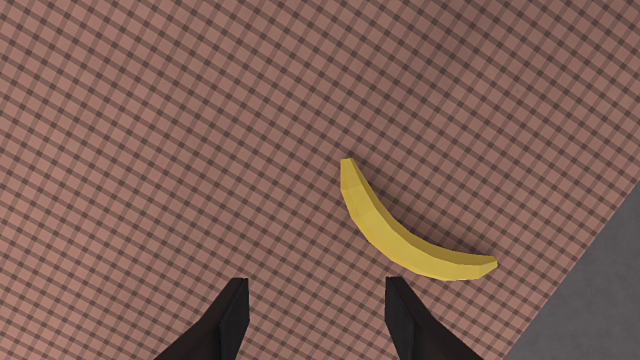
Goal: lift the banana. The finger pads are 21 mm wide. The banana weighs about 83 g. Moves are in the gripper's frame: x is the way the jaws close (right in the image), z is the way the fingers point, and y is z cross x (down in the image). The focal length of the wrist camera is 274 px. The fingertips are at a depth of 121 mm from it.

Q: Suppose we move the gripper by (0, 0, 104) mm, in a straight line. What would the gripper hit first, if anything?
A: Nothing

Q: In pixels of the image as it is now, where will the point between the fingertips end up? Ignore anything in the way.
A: (316, 228)

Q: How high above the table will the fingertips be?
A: 35 mm
